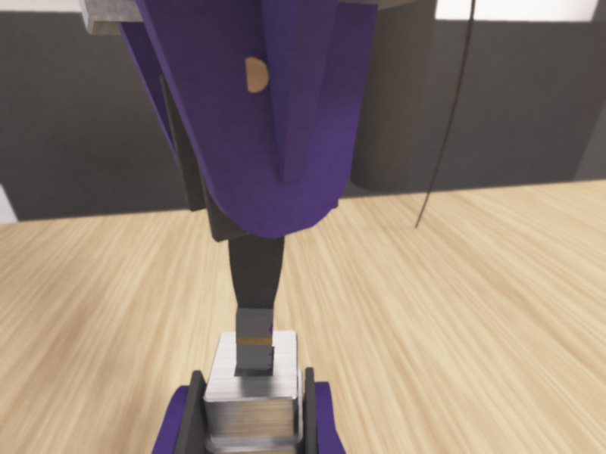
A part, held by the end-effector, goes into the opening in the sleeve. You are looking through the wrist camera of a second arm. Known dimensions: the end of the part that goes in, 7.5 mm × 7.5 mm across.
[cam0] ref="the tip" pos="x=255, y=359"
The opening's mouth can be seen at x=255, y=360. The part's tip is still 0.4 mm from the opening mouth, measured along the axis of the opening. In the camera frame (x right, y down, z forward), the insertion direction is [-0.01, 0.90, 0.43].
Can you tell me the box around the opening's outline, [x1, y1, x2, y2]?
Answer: [233, 346, 274, 376]
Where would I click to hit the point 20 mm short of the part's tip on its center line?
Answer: x=256, y=287
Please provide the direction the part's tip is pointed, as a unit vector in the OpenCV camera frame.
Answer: [-0.08, 0.90, 0.43]
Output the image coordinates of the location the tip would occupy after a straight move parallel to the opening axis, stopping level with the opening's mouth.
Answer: x=255, y=360
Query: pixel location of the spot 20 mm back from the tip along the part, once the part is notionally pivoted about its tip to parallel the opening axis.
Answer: x=249, y=287
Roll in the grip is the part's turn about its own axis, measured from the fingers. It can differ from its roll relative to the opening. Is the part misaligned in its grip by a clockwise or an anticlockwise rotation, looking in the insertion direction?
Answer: Clockwise
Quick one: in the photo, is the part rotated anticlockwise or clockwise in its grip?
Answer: It's rotated clockwise in its grip.
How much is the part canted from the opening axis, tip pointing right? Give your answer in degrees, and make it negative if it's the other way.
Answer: -4
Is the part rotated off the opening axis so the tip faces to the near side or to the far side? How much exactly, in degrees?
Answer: 1 deg to the far side
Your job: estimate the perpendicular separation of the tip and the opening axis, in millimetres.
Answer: 0
